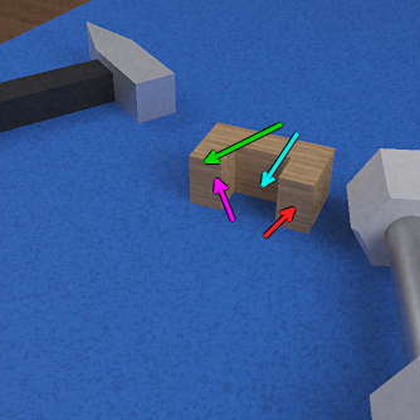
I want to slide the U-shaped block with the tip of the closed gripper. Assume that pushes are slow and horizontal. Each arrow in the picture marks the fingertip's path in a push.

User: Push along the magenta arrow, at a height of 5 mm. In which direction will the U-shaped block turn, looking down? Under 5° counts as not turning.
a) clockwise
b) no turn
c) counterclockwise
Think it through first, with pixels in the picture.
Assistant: The push goes from [232, 219] to [217, 180].
In the picture, it goes mostly up.
The center of mass is at [263, 173]. Projected to the push's height, it's at [261, 189].
The push's line passes left of the center of mass.
Pushing up, left of the center of mass, turns it clockwise.
Answer: a
